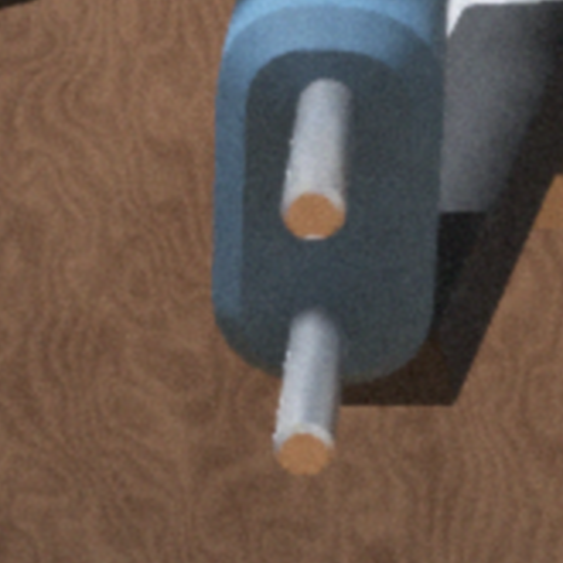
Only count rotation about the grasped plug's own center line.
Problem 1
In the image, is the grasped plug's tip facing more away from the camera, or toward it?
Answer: Toward
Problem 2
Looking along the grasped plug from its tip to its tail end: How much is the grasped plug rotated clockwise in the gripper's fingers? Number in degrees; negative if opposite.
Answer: +14
